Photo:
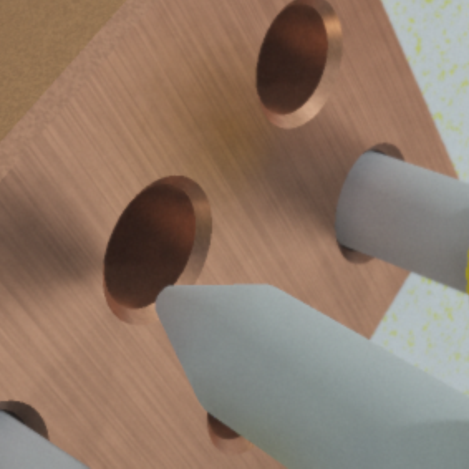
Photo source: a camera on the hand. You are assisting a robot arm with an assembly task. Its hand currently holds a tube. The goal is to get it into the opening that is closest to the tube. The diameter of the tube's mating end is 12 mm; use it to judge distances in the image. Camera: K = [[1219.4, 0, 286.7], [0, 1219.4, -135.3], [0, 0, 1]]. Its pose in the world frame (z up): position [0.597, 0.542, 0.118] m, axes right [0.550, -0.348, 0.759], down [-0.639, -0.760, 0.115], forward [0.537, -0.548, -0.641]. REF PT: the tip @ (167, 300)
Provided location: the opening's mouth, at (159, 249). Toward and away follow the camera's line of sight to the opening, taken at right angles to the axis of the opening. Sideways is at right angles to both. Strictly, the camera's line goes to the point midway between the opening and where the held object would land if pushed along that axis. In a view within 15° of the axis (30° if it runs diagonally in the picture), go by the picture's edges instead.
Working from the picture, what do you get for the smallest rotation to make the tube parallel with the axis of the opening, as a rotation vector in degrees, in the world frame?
[0, 5, 0]

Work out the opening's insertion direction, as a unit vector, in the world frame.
[0.00, 0.00, -1.00]

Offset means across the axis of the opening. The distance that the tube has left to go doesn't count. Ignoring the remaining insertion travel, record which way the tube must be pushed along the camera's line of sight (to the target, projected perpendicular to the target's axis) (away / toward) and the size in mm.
Away, 2.3 mm

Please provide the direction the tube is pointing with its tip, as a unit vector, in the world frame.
[0.08, -0.01, -1.00]

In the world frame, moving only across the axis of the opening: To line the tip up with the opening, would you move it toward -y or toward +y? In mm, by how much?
-y, 0.8 mm

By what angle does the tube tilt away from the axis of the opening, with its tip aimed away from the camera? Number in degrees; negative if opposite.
+2

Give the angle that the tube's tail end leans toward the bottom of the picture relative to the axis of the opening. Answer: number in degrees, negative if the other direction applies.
+4
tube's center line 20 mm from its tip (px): (318, 396)
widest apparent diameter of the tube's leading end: 33 px
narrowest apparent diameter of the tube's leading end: 20 px
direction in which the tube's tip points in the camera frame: [-0.71, -0.16, 0.69]
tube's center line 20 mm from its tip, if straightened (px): (329, 381)
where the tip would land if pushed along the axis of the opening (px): (128, 281)
